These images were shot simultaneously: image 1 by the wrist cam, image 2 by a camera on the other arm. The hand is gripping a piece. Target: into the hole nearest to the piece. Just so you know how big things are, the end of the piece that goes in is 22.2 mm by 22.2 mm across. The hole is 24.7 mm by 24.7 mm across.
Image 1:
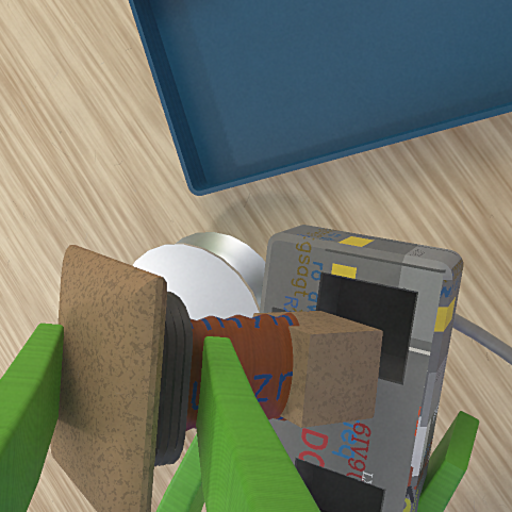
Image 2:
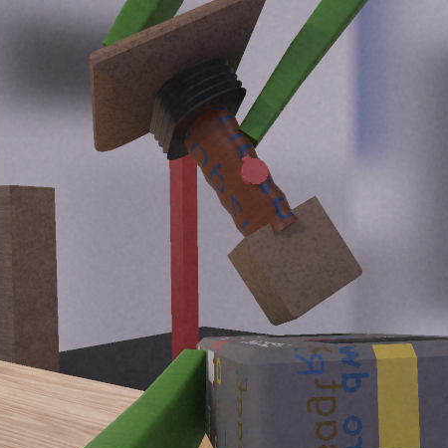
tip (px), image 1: (348, 361)
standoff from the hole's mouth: 9.2 mm
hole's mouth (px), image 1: (361, 327)
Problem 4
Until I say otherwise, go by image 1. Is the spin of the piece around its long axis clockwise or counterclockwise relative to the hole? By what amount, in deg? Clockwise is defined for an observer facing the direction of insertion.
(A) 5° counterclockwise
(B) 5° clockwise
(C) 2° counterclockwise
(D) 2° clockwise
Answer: A
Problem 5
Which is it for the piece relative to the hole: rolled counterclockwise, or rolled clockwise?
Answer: counterclockwise
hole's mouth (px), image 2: (311, 335)
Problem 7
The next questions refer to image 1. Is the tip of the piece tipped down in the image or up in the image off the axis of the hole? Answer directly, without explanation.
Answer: down
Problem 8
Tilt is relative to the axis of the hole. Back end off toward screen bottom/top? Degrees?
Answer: Toward screen top, 5°
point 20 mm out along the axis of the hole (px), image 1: (339, 346)
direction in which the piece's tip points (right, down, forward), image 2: [0.54, 0.84, 0.05]
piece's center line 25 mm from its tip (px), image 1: (270, 367)
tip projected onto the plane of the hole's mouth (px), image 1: (357, 352)
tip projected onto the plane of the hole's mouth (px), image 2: (318, 335)
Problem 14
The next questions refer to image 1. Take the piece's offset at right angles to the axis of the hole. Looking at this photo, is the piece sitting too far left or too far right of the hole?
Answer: It's sitting too far left.
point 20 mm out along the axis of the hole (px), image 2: (310, 263)
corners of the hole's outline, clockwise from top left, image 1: (322, 273), (416, 293), (401, 382), (310, 358)
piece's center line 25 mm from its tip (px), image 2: (266, 221)
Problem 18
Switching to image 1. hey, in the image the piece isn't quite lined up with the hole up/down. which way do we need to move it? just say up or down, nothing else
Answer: up
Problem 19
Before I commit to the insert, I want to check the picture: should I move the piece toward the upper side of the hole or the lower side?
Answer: Move it toward the upper side in the picture.
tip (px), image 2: (317, 301)
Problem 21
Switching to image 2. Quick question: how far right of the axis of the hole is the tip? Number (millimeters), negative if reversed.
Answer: +1.8
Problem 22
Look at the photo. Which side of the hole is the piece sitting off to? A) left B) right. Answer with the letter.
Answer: B
